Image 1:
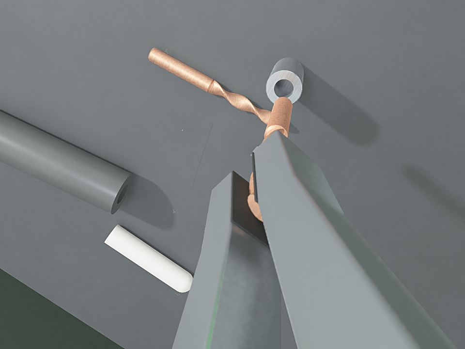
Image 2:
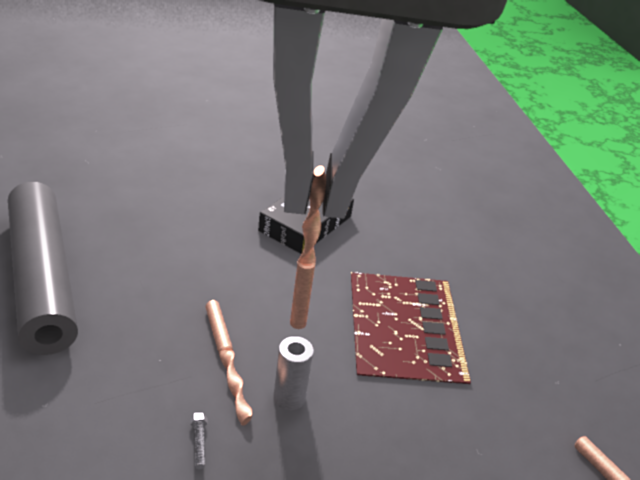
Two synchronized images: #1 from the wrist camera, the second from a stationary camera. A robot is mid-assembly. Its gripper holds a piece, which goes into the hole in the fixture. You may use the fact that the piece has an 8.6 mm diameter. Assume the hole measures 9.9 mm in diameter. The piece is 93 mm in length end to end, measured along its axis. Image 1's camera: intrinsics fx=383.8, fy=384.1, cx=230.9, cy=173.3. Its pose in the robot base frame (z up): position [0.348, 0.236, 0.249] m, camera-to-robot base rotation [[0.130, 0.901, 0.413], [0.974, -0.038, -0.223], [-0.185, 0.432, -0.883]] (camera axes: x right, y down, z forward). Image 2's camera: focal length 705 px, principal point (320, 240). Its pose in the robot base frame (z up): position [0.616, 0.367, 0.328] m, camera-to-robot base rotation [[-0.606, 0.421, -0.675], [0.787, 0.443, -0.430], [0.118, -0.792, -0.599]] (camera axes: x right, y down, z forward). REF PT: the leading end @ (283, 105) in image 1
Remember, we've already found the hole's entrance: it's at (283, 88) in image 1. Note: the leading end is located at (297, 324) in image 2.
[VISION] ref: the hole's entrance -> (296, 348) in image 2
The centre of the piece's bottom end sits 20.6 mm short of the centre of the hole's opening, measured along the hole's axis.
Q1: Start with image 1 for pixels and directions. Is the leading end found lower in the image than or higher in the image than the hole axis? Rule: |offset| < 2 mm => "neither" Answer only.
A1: Lower
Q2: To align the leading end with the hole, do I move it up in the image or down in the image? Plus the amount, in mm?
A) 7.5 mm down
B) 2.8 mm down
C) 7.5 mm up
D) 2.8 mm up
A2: D
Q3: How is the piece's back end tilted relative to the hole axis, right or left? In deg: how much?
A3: 0°
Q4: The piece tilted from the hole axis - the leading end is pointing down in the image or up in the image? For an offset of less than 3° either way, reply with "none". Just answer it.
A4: none
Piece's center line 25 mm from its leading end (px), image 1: (279, 122)
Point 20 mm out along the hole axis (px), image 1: (280, 99)
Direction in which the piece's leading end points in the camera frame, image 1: [0.19, -0.43, 0.88]
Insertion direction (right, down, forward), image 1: [0.19, -0.43, 0.88]
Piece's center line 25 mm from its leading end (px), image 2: (302, 288)
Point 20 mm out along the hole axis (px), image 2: (300, 321)
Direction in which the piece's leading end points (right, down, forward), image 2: [-0.12, 0.79, 0.60]
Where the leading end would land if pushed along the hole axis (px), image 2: (294, 352)
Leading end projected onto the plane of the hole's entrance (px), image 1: (285, 94)
